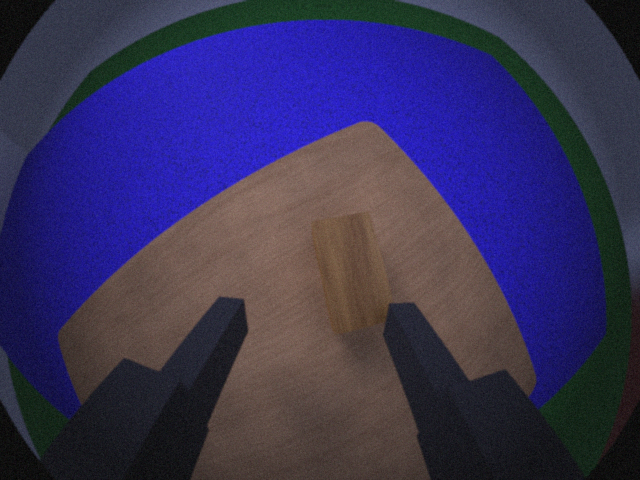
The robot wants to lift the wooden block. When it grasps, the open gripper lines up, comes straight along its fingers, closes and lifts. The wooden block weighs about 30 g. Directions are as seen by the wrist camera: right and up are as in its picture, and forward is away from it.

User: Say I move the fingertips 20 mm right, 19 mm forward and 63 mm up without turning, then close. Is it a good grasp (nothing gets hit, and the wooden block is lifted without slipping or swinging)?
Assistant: No.

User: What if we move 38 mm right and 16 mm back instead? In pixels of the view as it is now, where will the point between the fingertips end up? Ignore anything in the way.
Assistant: (404, 327)
